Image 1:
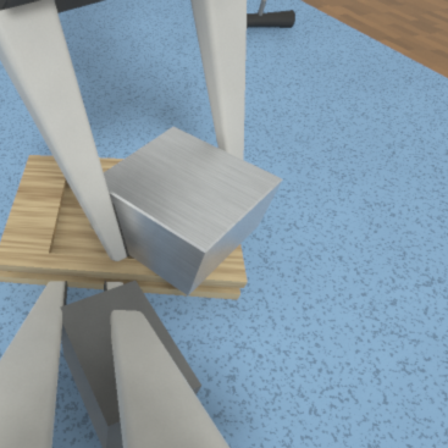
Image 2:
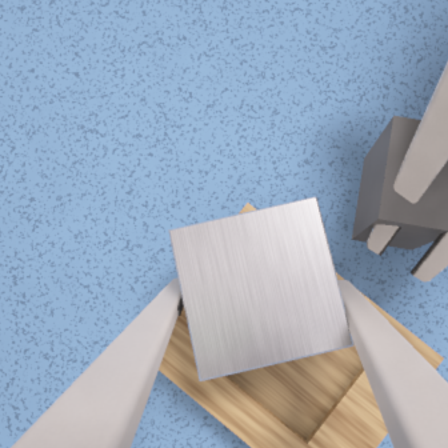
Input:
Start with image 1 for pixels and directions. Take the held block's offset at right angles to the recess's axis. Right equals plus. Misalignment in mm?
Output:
29.0 mm
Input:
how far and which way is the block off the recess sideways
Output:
29.0 mm right
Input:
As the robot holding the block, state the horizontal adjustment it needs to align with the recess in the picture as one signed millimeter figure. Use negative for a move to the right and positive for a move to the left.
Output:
+29.0 mm
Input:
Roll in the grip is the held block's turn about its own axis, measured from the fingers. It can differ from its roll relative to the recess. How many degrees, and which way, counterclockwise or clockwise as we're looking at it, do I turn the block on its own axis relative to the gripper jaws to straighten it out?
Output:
13 degrees clockwise
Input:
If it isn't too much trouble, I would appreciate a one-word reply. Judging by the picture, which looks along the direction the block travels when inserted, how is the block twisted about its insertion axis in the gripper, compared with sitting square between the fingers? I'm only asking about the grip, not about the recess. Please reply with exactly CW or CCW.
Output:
CCW
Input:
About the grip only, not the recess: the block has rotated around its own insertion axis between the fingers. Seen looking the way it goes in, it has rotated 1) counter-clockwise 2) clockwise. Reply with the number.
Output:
1
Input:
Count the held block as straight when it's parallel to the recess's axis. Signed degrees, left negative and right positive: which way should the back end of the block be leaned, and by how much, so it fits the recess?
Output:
-2°
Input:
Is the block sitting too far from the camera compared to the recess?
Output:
No
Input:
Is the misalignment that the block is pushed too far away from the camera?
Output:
No
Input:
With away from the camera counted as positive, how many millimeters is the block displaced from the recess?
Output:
-7.0 mm
